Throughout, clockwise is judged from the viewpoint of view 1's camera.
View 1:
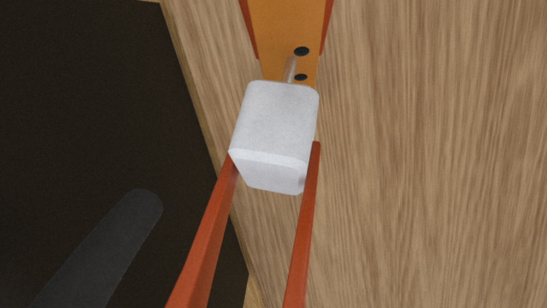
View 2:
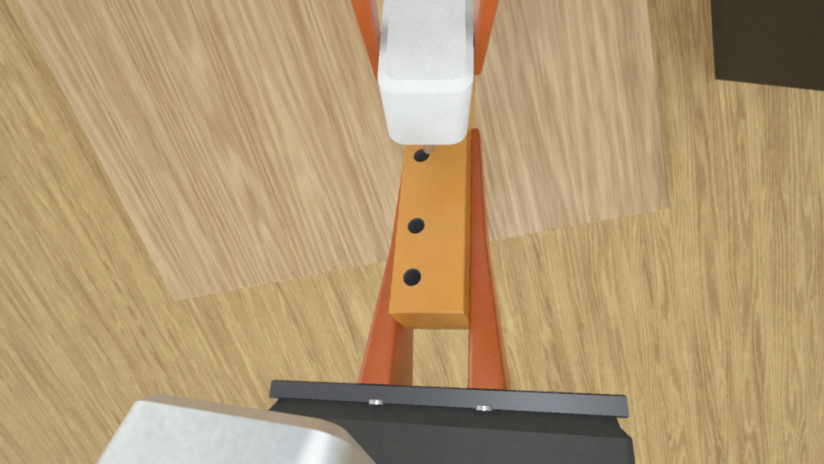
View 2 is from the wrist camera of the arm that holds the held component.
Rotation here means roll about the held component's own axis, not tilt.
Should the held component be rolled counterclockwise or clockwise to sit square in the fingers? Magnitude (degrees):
3° counterclockwise
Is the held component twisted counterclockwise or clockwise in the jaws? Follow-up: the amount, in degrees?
3° clockwise
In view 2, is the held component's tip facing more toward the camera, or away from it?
away
